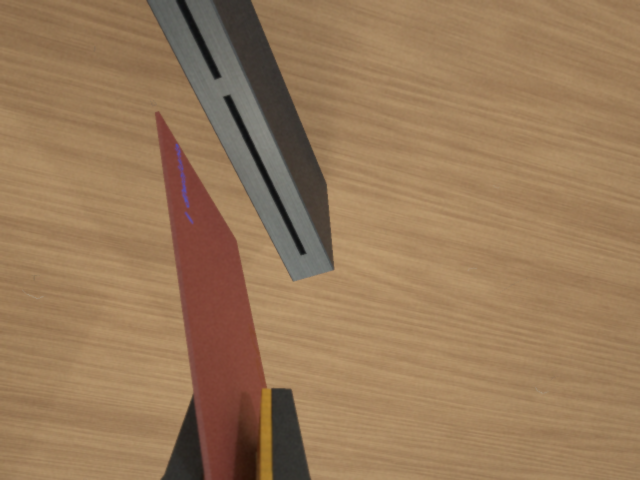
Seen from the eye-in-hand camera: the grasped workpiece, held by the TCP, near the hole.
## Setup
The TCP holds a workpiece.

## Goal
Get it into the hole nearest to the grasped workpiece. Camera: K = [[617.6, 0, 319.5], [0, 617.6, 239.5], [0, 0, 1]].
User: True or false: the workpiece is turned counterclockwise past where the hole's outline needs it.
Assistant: False

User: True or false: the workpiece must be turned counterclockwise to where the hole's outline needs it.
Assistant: True

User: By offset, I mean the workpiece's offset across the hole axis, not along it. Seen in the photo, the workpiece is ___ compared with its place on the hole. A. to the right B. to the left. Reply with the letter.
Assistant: B

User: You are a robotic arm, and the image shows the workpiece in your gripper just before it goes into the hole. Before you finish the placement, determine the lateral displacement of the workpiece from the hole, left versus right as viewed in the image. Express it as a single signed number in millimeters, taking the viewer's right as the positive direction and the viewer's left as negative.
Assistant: -17.1 mm

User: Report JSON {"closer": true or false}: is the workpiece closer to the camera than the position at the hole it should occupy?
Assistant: {"closer": true}

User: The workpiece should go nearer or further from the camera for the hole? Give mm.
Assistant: Further, 5.3 mm.

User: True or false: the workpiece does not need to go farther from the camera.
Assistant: False

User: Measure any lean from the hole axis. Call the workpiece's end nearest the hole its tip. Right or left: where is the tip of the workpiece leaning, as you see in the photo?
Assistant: left

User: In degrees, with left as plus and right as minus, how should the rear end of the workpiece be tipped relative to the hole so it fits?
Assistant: +14°

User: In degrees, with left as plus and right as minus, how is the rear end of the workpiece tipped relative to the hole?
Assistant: -14°

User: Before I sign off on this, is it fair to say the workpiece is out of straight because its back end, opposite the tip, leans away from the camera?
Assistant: Yes

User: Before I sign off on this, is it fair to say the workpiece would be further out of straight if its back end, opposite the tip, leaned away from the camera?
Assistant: Yes

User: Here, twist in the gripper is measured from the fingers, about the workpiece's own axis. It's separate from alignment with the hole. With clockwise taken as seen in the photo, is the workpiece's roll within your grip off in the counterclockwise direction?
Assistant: Yes

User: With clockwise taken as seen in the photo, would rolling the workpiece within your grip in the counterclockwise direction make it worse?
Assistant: Yes

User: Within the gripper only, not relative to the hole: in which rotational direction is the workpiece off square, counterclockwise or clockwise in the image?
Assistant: Counterclockwise
